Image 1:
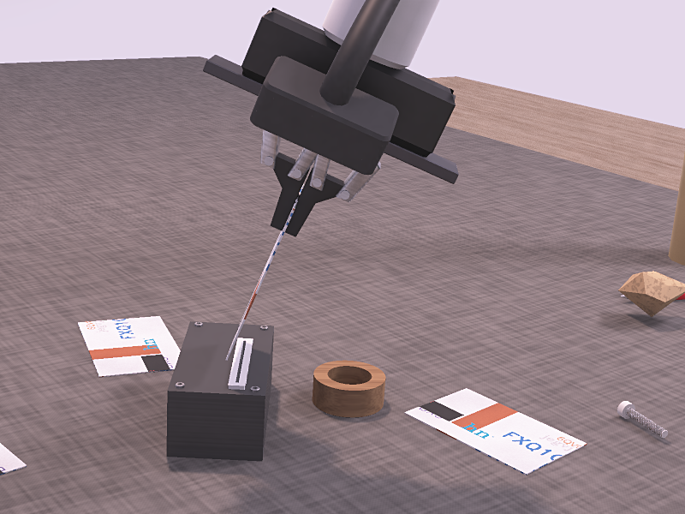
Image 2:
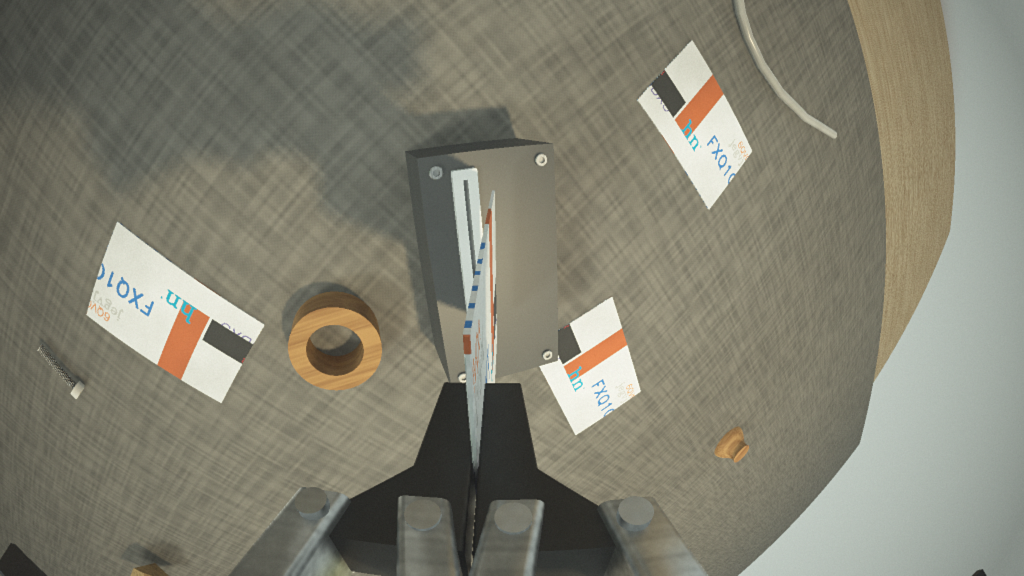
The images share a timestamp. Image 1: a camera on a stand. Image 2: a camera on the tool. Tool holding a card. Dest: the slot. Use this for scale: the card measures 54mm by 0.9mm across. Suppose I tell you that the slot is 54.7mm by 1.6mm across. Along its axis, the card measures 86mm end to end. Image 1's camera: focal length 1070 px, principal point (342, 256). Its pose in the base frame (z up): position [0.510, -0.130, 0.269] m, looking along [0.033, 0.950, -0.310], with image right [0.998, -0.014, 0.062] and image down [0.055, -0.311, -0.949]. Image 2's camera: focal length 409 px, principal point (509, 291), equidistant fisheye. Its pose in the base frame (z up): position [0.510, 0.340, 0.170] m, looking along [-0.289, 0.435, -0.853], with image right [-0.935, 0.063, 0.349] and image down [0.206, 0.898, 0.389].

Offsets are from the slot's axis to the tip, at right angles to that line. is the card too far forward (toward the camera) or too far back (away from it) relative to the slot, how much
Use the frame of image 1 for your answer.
too far back, 2.5 mm

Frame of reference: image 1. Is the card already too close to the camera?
No

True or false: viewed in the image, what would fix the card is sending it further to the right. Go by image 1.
True

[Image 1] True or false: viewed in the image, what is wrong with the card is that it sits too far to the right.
False

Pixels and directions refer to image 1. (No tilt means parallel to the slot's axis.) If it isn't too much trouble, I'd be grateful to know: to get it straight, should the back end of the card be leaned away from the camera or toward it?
Away

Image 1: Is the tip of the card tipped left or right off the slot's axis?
Left

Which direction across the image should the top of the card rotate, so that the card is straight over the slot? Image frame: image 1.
Left

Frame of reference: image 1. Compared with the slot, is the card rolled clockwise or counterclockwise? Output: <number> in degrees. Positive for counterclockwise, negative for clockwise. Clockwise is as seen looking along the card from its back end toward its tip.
-4

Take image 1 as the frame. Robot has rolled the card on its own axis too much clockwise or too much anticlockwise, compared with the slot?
clockwise

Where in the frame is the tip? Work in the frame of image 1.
(233, 340)

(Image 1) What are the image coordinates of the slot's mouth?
(241, 360)

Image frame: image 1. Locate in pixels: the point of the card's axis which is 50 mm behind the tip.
(270, 258)

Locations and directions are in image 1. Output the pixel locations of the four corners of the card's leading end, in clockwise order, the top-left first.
(239, 323), (241, 323), (227, 359), (225, 359)

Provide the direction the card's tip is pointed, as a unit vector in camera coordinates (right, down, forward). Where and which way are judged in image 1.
[-0.41, 0.87, 0.29]

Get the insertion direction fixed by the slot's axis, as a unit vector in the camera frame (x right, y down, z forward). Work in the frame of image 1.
[-0.06, 0.95, 0.31]

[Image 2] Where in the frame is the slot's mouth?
(473, 256)

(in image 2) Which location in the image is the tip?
(494, 270)

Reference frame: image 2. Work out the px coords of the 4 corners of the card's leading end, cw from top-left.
(492, 194), (494, 194), (496, 335), (494, 335)

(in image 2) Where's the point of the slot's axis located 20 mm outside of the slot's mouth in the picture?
(490, 276)

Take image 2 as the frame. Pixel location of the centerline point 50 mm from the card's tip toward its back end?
(487, 354)

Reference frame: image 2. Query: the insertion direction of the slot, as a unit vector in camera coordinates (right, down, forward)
[-0.35, -0.39, 0.85]

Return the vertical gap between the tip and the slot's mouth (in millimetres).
10.3 mm

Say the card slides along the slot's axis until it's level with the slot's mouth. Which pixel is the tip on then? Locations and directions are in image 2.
(485, 260)

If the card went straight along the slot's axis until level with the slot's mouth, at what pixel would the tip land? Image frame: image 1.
(233, 358)

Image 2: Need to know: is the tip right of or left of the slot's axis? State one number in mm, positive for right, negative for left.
4.5

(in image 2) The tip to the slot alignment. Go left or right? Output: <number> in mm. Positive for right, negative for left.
-4.5
